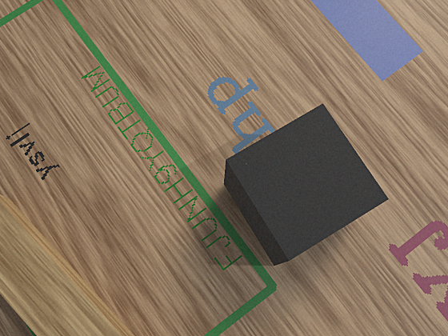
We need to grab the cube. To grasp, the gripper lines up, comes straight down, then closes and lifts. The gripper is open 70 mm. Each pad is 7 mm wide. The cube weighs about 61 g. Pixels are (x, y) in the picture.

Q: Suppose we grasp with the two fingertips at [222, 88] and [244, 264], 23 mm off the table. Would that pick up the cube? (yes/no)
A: no
